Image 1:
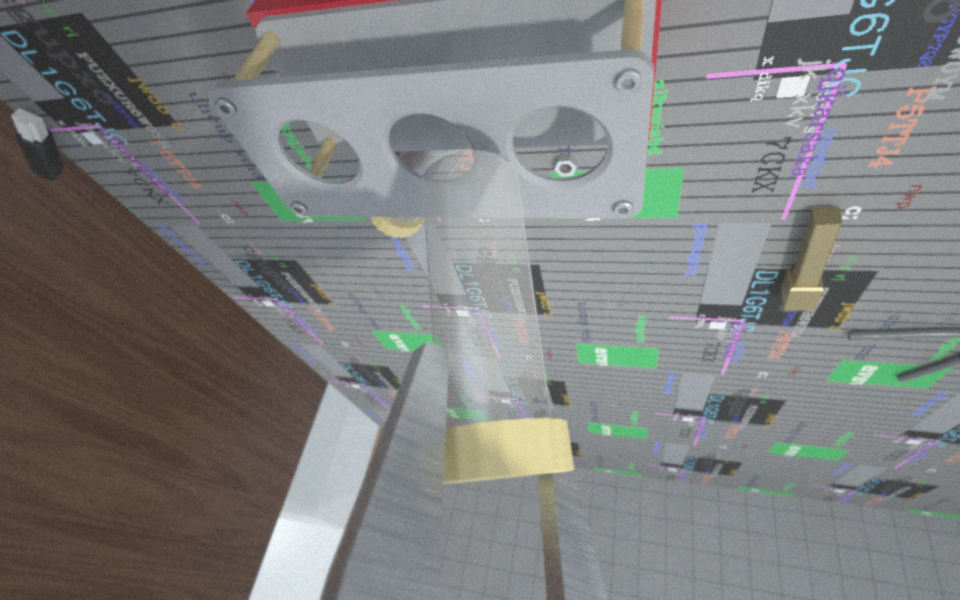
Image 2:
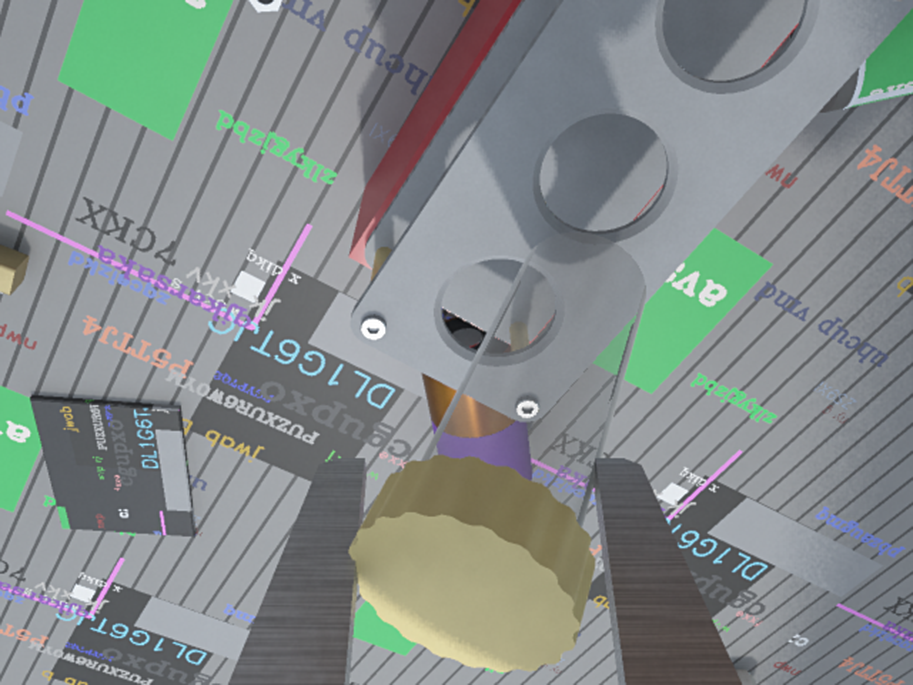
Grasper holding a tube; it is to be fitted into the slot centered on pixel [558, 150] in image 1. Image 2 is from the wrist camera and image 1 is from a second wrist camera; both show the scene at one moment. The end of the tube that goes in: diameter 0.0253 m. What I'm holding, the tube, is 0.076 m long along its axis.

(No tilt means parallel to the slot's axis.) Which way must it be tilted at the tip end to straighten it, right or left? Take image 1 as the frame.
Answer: right
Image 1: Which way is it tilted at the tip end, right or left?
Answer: left
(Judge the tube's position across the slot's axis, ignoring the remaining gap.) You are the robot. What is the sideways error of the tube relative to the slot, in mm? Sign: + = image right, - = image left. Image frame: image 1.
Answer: -22.0 mm
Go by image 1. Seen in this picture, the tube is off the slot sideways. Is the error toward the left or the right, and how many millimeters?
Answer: Toward the left, 22.0 mm
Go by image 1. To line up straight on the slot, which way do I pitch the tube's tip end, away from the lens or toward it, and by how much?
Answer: Away from the lens, 9°
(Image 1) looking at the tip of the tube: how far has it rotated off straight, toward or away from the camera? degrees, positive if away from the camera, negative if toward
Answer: -9°
